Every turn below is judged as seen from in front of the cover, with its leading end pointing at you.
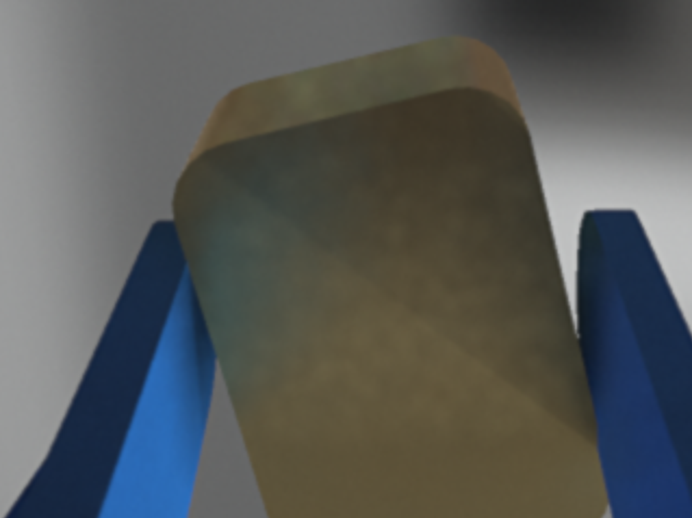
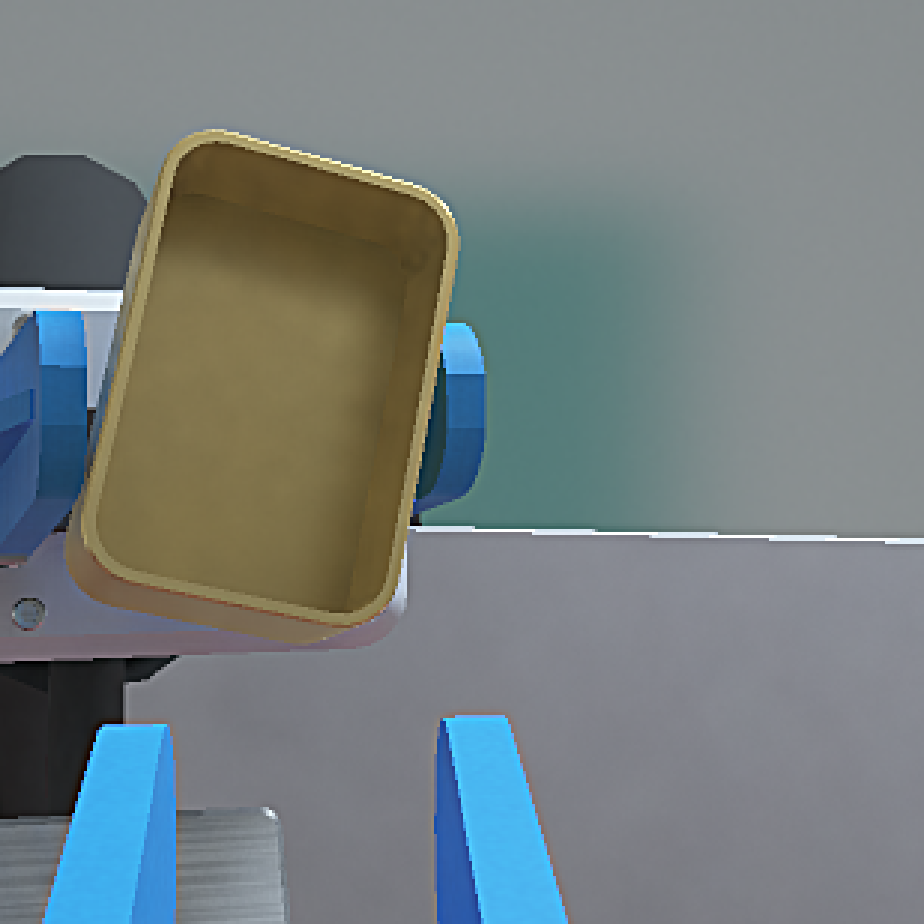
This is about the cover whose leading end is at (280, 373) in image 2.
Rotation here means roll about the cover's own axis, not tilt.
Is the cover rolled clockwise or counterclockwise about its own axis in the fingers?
clockwise

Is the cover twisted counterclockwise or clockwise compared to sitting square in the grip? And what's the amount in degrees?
clockwise, 13°
